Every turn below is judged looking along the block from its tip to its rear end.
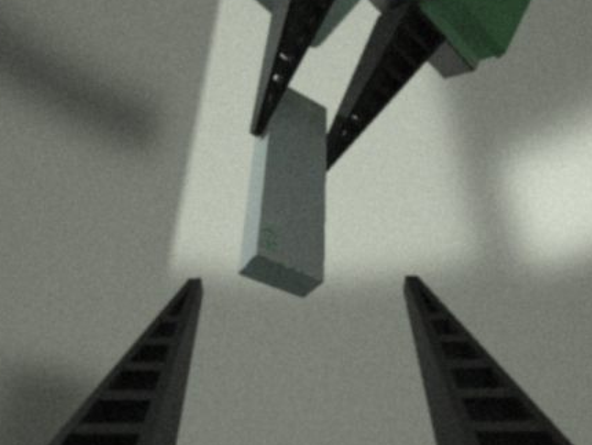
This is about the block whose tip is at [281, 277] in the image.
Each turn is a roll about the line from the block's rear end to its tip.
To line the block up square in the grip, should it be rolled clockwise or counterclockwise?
clockwise
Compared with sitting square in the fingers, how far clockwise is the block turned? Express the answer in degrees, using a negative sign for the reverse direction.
-9
